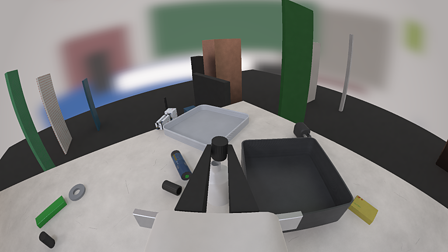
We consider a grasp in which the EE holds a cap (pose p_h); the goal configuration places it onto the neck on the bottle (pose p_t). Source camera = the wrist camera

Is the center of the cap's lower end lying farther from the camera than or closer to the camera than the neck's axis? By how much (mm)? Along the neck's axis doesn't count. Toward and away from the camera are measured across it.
farther, 2.0 mm

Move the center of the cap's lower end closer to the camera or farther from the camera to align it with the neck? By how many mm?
closer, 2.0 mm

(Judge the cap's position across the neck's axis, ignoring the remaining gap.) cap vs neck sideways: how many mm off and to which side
5.5 mm, right

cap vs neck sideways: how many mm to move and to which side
5.5 mm, left
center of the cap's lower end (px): (219, 156)
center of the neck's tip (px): (215, 163)
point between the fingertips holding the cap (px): (219, 146)
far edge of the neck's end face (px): (215, 159)
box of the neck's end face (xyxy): [210, 159, 220, 166]
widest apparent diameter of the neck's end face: 10 px
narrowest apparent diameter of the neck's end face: 7 px
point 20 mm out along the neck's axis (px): (214, 150)
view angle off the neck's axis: 48°
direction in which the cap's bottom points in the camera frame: [-0.06, 0.84, 0.53]
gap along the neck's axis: 9.4 mm
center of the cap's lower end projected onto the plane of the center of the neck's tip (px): (219, 161)
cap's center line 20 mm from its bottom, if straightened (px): (218, 143)
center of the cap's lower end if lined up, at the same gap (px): (214, 157)
